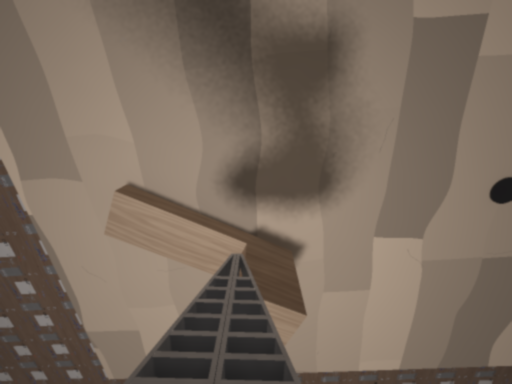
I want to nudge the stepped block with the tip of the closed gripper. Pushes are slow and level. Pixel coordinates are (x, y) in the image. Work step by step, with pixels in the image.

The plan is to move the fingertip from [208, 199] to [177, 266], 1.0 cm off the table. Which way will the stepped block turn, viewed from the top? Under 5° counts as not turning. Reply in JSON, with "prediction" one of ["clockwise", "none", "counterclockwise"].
Center of mass: [228, 266]
Looking along the push, its line passes 4.1 cm right of the center of mass.
Pushing on the right turns it counterclockwise.
Answer: {"prediction": "counterclockwise"}
